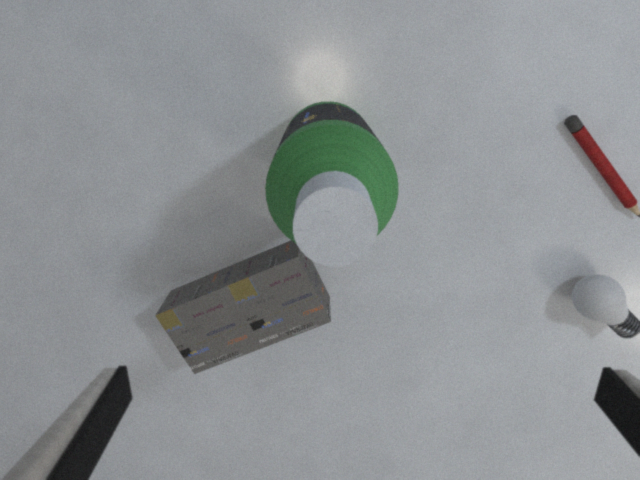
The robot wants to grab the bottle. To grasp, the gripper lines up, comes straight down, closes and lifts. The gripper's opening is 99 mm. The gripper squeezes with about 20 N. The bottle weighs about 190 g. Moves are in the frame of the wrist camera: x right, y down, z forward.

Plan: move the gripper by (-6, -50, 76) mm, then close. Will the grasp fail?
No

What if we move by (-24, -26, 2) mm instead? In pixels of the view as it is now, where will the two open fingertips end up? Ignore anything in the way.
(22, 258) and (482, 260)

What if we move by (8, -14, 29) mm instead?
(201, 298) and (561, 299)

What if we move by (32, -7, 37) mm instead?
(290, 318) and (627, 319)

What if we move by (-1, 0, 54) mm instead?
(195, 330) and (494, 331)
